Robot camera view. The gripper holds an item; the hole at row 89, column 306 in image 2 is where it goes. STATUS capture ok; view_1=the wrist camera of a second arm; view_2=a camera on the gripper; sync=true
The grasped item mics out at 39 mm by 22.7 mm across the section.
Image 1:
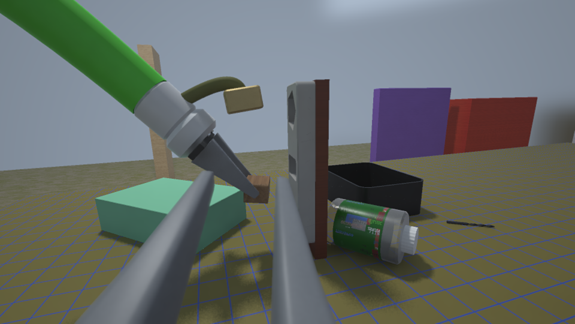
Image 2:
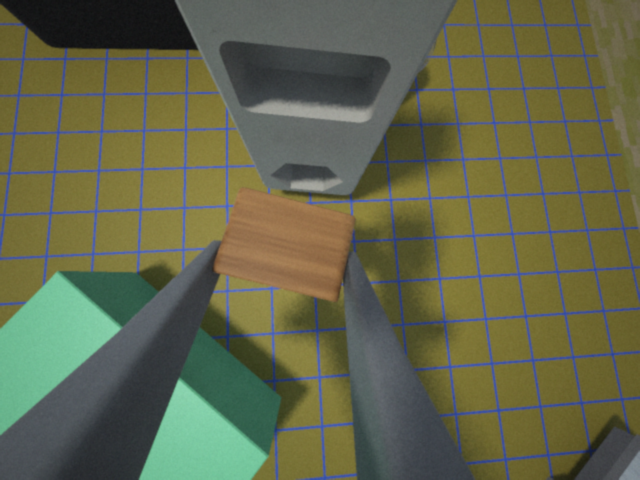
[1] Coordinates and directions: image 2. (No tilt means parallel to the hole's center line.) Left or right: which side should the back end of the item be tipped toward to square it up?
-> Right
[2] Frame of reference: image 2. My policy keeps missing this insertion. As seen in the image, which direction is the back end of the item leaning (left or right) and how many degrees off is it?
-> Left, 10 degrees
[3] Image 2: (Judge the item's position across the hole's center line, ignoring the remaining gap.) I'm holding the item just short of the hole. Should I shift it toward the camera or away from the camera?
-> I should shift it toward the camera.
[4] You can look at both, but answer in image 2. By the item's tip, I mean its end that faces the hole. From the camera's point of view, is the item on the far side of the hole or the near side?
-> The far side
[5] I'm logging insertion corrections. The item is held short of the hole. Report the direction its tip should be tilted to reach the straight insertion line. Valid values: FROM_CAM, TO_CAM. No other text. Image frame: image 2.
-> TO_CAM
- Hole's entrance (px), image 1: (292, 167)
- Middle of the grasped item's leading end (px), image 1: (269, 189)
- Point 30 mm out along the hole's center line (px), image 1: (266, 168)
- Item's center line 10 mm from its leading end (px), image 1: (260, 188)
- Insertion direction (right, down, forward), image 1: [0.99, -0.06, 0.15]
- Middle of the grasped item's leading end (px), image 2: (298, 211)
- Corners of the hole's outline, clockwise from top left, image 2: (213, 38), (395, 58), (369, 123), (242, 111)
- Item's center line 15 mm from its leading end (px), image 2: (287, 251)
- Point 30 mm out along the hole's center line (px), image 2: (297, 193)
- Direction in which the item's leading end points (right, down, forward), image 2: [0.23, -0.95, 0.22]
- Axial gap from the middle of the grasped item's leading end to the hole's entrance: 28.4 mm
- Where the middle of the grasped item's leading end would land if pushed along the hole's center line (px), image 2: (304, 138)
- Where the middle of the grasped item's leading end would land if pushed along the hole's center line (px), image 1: (292, 187)
